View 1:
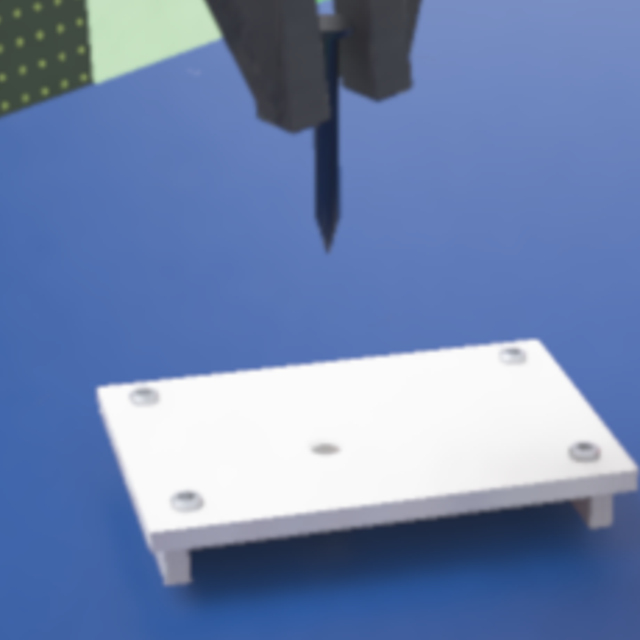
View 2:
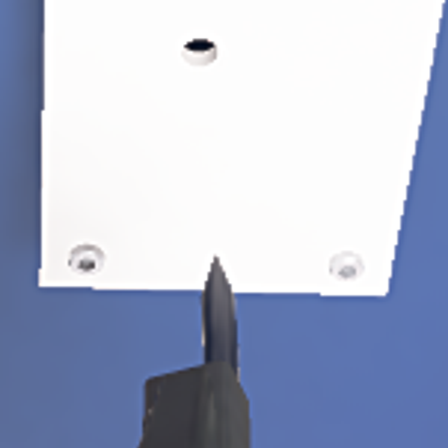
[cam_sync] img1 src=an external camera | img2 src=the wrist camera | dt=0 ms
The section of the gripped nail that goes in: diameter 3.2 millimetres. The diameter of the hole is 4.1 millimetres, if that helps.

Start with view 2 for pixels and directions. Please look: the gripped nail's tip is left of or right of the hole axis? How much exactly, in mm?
Right, 0.3 mm
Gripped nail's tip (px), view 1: (328, 252)
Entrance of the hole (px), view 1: (326, 446)
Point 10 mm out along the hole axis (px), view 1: (324, 377)
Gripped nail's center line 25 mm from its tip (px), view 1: (325, 57)
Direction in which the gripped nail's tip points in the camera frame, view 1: [-0.04, 0.85, 0.53]
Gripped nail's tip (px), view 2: (215, 256)
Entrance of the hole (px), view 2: (200, 56)
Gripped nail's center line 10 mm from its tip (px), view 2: (220, 343)
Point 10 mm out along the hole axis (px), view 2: (204, 121)
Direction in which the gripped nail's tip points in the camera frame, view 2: [0.01, -0.56, 0.83]
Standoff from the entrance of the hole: 26.9 mm
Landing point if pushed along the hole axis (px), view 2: (203, 63)
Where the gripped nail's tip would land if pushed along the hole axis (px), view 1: (332, 444)
